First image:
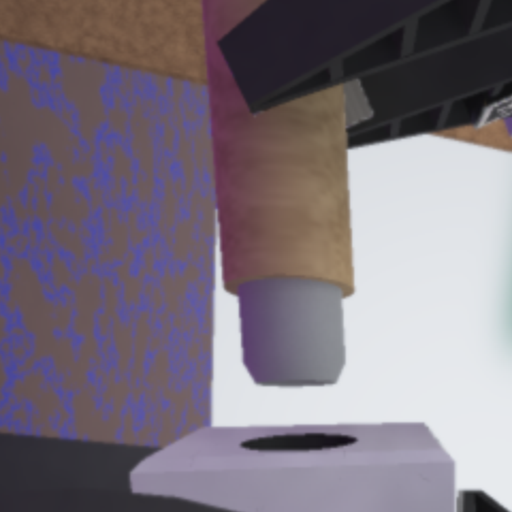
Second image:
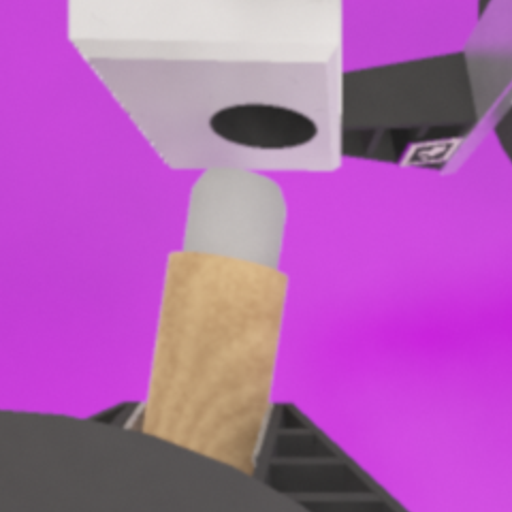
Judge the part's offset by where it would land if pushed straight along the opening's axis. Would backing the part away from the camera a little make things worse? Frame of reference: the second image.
Yes
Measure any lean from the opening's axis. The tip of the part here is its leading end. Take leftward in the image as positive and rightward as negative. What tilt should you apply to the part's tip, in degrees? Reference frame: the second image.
8°
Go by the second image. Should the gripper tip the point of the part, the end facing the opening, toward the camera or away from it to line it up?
Away from it
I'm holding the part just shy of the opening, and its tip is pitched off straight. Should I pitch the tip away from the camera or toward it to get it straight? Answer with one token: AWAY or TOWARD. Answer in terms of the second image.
AWAY
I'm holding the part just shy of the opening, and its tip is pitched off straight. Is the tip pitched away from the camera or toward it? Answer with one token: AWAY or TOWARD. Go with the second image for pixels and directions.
TOWARD
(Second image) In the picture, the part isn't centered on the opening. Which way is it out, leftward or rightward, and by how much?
Leftward, 4.4 mm
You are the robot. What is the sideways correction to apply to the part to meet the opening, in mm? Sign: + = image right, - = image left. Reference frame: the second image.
+4.4 mm
